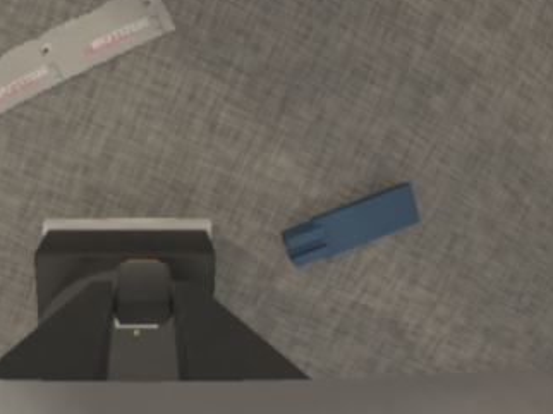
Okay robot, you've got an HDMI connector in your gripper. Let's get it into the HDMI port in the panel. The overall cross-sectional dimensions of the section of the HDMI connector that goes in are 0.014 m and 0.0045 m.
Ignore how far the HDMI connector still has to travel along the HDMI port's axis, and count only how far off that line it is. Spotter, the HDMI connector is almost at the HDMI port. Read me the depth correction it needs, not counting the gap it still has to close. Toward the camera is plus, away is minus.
-26.7 mm

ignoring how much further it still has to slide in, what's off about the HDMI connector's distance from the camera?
it's too close

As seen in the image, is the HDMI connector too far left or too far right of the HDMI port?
Too far right
